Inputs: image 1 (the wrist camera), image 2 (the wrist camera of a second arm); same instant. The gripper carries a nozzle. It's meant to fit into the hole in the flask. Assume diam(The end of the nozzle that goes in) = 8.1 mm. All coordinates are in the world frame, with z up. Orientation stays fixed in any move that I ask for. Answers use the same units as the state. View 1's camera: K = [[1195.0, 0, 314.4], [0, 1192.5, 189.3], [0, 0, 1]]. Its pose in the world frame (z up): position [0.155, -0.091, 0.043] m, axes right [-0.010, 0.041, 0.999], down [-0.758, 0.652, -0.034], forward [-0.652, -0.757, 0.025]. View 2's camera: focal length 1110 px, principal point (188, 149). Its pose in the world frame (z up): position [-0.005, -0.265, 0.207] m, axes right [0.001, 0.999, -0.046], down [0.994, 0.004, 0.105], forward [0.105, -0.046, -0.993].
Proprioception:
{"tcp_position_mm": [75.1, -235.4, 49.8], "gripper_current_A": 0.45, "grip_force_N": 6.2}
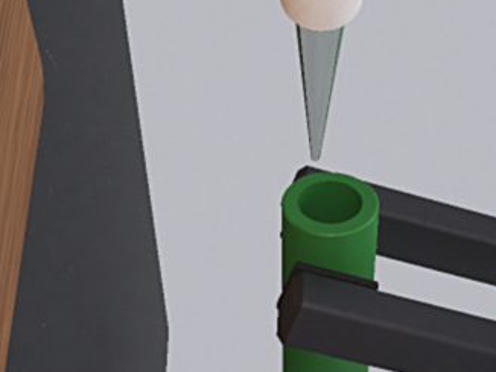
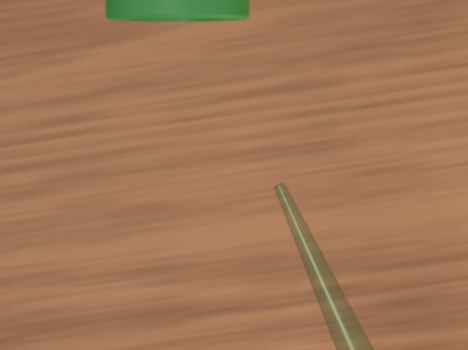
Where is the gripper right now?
[75.1, -235.4, 49.8]
